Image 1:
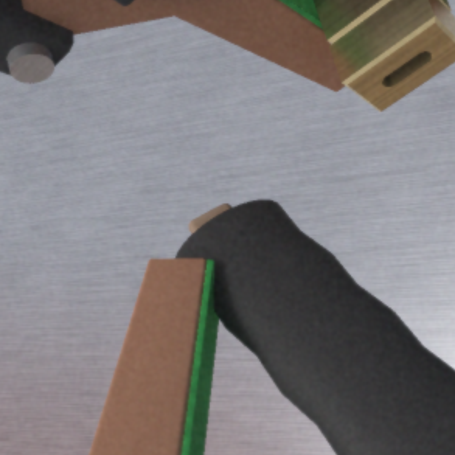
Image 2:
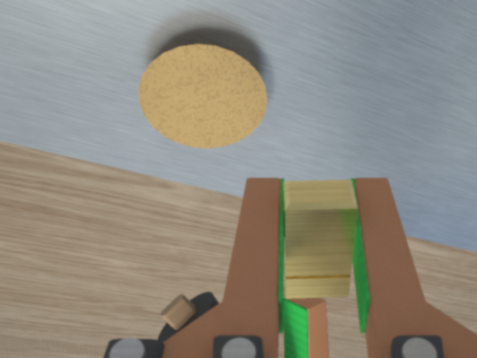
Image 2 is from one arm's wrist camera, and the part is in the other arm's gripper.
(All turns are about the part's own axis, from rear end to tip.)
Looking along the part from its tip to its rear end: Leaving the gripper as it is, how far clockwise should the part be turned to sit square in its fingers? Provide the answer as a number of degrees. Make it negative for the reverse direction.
-9
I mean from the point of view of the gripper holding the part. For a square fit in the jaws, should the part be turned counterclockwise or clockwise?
clockwise
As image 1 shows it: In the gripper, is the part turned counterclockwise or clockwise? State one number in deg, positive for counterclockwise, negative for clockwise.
9
